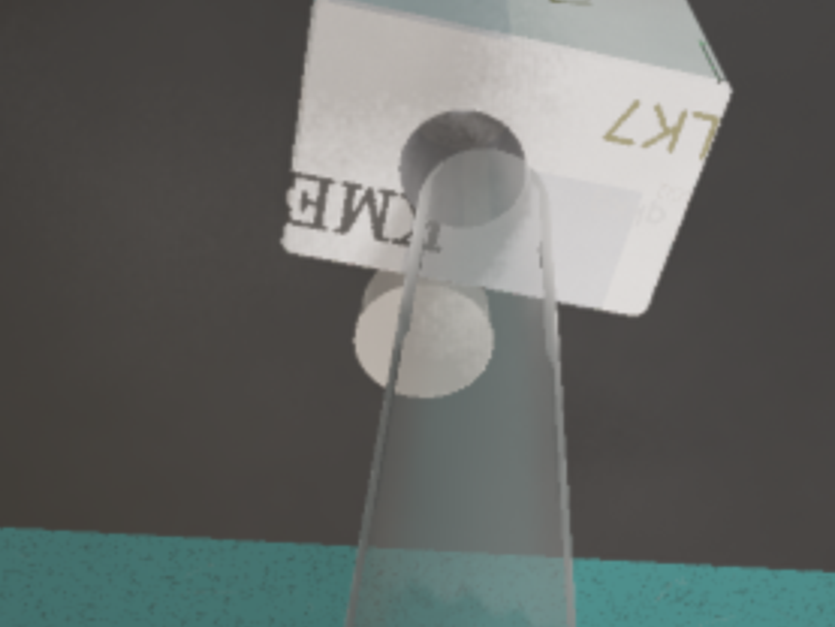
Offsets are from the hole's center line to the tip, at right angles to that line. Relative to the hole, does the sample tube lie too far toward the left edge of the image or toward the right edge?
It lies too far toward the right edge.

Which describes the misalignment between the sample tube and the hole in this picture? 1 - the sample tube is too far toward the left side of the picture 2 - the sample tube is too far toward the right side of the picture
2

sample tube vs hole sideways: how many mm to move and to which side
3.6 mm, left

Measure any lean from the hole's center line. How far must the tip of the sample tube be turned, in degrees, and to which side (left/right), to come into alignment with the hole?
3 degrees, left

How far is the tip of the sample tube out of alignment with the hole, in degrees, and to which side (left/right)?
3 degrees, right

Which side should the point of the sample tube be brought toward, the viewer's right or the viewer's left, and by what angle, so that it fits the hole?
The viewer's left, 3°

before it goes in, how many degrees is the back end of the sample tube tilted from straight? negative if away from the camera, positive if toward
+3°

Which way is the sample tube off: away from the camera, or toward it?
toward

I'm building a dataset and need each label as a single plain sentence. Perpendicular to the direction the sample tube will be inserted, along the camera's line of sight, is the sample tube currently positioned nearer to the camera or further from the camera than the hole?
It is positioned nearer to the camera.
